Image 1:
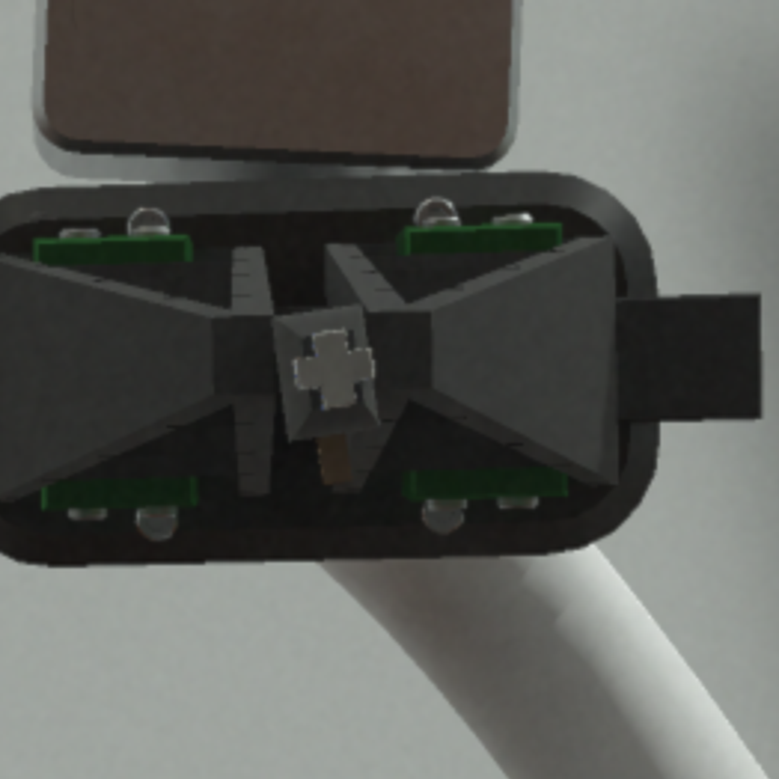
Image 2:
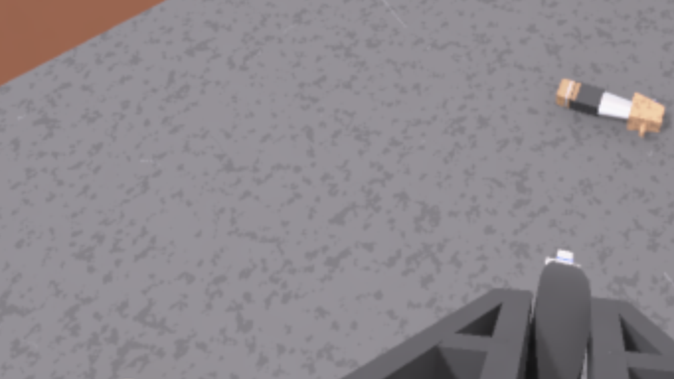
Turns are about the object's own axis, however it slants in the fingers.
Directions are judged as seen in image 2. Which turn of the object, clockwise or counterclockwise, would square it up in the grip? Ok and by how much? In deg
7 degrees counterclockwise
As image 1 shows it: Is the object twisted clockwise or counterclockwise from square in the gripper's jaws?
Counterclockwise
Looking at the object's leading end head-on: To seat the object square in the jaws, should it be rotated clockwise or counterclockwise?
Clockwise
